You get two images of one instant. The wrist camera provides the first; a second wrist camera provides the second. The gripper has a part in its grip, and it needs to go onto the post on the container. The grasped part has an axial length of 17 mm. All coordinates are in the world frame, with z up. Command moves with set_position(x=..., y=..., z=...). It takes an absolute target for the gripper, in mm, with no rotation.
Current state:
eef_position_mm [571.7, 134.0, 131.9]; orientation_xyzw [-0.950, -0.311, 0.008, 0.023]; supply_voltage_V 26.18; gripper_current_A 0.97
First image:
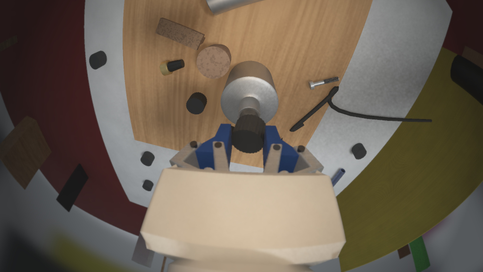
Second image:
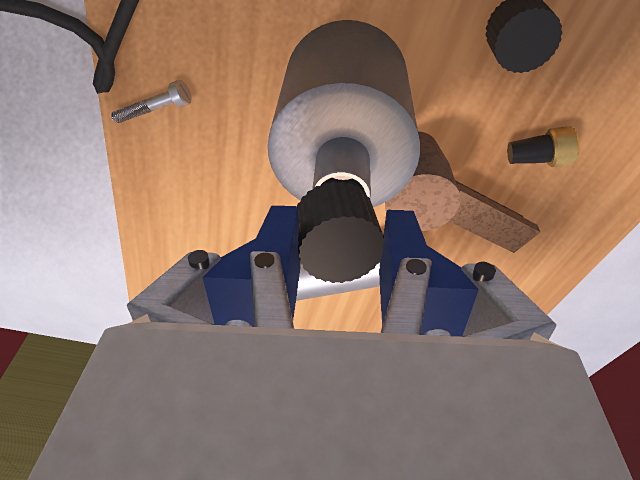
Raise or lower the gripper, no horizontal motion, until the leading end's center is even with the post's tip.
set_position(x=571.7, y=134.0, z=120.6)
